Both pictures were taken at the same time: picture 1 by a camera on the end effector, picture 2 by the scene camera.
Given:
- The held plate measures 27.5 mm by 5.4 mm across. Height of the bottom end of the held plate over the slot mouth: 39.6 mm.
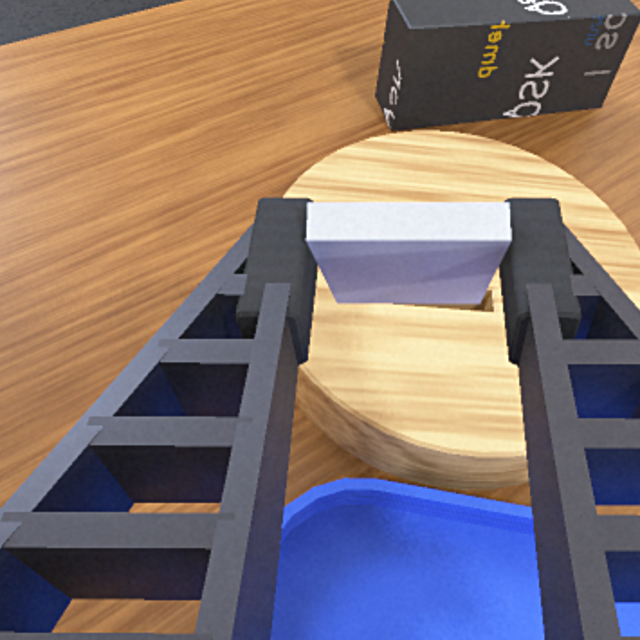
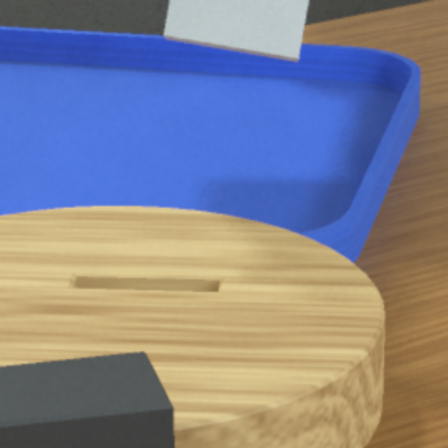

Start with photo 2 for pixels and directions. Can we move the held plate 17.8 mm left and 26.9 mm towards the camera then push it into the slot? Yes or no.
No. Tilt the held plate's back end 10.7° left and 23.4° towards the camera, pivoting on its leading end. Then make that move, and push it straight in.
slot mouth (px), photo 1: [439, 295]
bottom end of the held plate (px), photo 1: [408, 290]
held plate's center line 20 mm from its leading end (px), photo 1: [408, 265]
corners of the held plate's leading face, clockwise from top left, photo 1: [338, 276], [478, 277], [479, 304], [337, 303]
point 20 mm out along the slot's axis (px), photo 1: [454, 247]
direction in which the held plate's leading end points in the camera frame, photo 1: [0.01, 0.32, 0.95]
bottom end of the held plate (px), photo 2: [231, 49]
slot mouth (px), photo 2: [146, 281]
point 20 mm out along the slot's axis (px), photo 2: [143, 187]
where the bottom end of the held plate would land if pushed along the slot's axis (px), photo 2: [232, 231]
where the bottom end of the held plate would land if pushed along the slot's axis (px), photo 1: [382, 389]

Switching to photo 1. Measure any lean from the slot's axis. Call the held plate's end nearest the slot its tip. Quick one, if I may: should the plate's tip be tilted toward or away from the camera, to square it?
Toward

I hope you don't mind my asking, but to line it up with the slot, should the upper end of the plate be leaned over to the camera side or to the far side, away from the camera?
Far side
